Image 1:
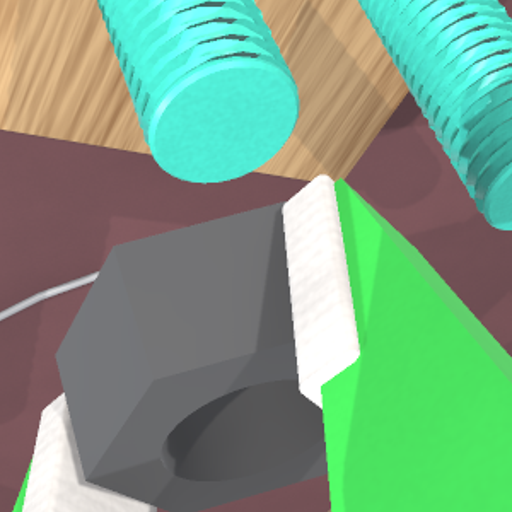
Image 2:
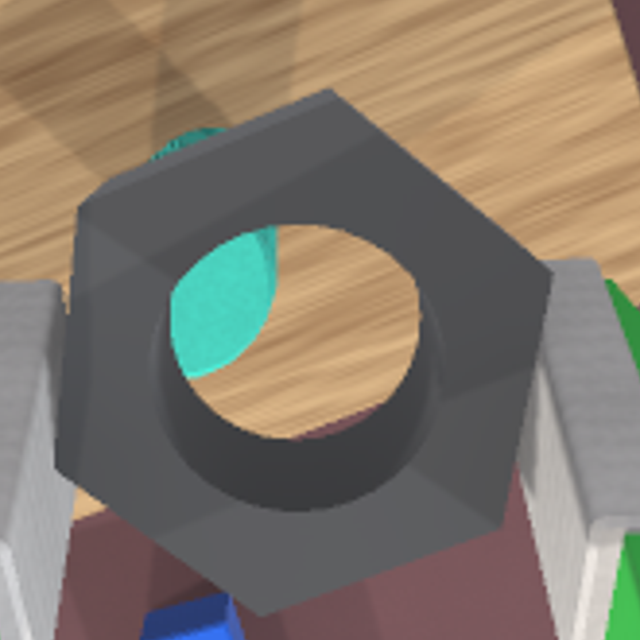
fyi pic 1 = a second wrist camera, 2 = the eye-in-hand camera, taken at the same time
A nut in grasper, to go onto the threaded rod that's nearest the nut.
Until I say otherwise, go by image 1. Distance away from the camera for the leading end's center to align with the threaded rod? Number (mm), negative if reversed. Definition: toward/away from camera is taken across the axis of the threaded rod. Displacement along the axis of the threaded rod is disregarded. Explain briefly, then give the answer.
Leading end at (208, 311), threaded rod at (226, 128)
Gap along the axis ≈ 20.2 mm
Pushed straight on, it lands at (164, 188)
Its miss has a component of 32.8 px away from the camera
Scale that way ≈ 5.6 px/mm
Offset = 32.8 / 5.6 = 5.9 mm
Final answer: -5.9
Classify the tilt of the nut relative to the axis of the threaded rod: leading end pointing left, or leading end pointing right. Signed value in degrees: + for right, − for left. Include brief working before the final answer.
Leading end at (208, 311)
10 mm back along its center line: (233, 381)
If it were straight, that would be at (233, 381)
The difference has a component of 0.0 px right
At about 8.94 px/mm, that's 0.0 / 8.94 = 0.0 mm
Its tail end leans asin(0.0 / 10) = 0° that way
Final answer: 0
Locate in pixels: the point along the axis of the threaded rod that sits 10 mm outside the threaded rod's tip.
(250, 186)
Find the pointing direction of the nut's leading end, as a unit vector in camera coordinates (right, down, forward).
[-0.27, -0.81, 0.51]
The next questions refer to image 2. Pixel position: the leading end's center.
(294, 320)
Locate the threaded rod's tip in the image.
(173, 283)
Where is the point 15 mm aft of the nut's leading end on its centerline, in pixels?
(297, 365)
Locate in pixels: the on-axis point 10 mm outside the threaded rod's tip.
(164, 304)
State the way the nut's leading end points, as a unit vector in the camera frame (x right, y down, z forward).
[0.00, -0.29, 0.96]
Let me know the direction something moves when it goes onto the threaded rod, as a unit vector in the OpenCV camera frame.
[0.00, -0.29, 0.96]
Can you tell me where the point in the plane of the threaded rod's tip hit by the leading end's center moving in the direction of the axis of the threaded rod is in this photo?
(292, 275)
